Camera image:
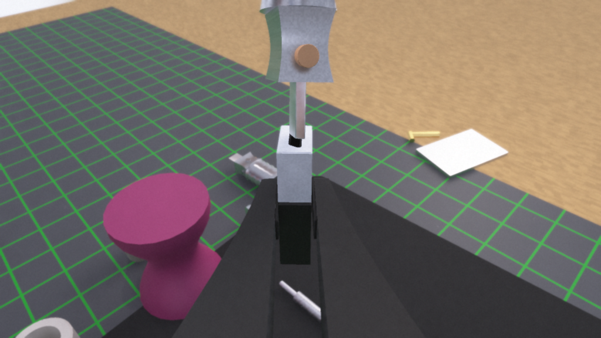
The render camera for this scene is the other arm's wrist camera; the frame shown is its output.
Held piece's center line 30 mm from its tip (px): (297, 35)
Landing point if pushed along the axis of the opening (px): (296, 140)
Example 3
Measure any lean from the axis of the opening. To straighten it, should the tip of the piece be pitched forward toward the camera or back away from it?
The tip should be pitched back away from the camera.
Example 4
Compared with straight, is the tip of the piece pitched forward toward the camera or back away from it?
The tip is pitched forward toward the camera.
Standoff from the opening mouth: 1.7 mm
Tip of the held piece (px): (296, 135)
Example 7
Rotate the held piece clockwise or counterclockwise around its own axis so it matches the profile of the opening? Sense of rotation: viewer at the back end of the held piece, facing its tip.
Clockwise
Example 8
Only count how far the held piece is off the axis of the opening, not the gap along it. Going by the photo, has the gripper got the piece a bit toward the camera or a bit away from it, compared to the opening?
A bit toward the camera, 2.0 mm.
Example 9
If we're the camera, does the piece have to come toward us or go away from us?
away from us
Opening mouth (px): (295, 137)
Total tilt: 14.8°
